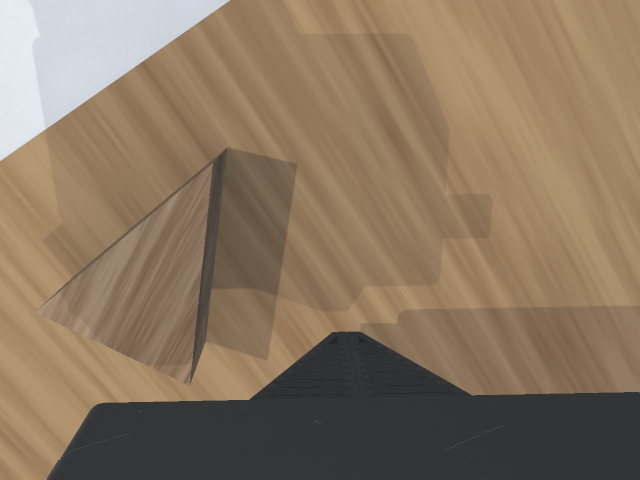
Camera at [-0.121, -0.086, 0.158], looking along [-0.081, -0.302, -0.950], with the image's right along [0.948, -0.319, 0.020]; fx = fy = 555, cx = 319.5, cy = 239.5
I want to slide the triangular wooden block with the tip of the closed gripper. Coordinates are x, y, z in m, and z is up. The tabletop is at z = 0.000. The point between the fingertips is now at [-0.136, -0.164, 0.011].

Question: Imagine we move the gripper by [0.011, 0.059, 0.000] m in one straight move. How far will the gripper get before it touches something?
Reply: All the way

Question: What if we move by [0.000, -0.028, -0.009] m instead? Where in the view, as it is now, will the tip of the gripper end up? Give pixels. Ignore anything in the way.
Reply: [370, 396]

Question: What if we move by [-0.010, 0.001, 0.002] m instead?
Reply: [314, 346]

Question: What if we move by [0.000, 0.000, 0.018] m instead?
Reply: [350, 370]
